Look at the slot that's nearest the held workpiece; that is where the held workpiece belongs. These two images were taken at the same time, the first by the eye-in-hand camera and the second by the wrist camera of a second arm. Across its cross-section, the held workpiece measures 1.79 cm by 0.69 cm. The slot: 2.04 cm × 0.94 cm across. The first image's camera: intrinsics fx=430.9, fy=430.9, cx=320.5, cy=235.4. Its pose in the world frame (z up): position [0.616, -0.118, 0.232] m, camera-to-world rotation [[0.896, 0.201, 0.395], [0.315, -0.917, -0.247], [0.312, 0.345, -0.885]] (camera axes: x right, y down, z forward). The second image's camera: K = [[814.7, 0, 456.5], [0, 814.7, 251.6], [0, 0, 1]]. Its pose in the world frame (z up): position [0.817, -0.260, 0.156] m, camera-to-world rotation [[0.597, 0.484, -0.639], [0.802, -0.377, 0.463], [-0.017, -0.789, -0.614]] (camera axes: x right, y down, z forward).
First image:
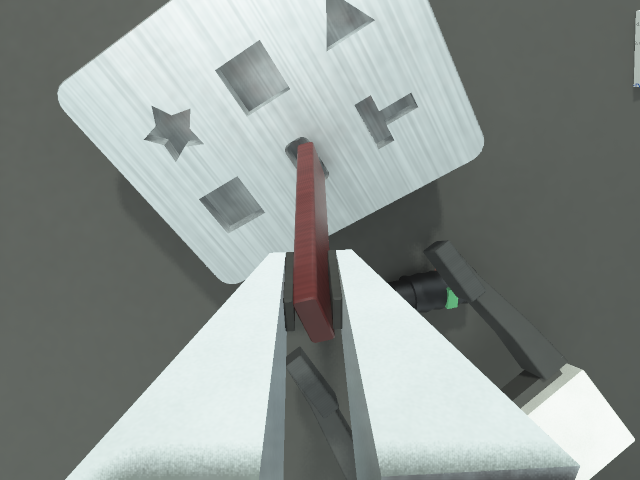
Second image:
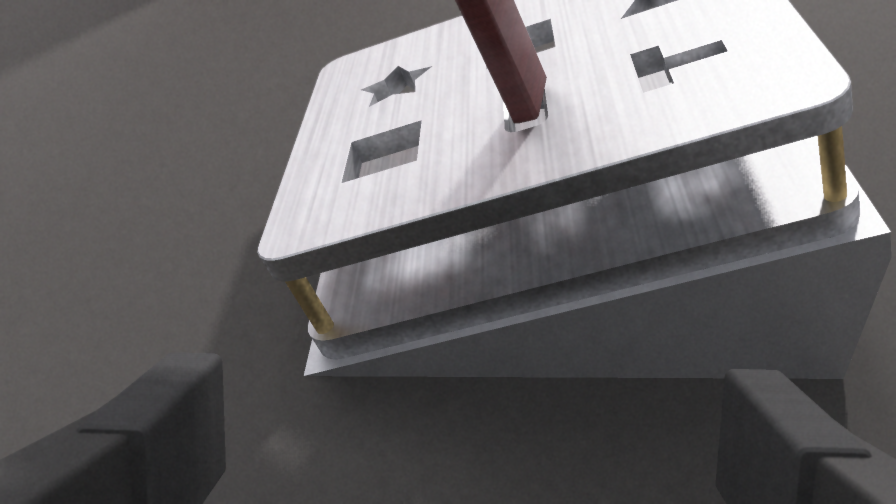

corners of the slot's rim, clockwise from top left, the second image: [506, 94], [540, 83], [545, 121], [508, 132]
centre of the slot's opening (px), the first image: [307, 162]
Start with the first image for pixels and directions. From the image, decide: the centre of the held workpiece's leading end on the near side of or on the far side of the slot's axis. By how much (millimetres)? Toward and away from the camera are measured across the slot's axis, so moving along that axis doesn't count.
near side, 1.0 mm
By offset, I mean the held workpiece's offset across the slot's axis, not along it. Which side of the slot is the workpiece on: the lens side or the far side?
the lens side
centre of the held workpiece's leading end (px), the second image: [530, 100]
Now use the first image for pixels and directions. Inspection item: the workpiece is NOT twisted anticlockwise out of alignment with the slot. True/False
True
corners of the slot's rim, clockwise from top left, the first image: [284, 148], [304, 136], [328, 175], [310, 186]
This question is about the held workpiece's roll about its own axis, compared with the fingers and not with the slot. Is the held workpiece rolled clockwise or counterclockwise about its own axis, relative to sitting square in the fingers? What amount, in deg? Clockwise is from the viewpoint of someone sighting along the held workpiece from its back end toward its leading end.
counterclockwise, 16 degrees
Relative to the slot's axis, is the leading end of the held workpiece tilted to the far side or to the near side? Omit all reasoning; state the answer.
near side
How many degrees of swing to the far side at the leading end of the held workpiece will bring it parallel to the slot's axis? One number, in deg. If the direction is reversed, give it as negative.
+7
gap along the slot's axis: 1.3 mm
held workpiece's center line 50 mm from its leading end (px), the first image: [312, 235]
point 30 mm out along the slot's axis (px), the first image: [308, 193]
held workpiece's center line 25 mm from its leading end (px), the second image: [493, 17]
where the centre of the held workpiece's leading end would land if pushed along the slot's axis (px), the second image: [532, 104]
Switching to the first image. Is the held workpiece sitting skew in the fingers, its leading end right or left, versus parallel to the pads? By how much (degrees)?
right, 1 degree
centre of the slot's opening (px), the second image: [524, 107]
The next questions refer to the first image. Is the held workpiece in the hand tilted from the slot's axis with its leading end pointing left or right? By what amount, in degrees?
right, 1 degree
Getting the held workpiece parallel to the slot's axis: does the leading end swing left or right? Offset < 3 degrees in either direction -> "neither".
neither
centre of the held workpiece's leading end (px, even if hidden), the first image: [311, 161]
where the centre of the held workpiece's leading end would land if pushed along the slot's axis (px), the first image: [311, 160]
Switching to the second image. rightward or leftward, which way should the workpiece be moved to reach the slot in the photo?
leftward
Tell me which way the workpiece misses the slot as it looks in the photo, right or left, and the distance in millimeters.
Right, 1.9 millimeters
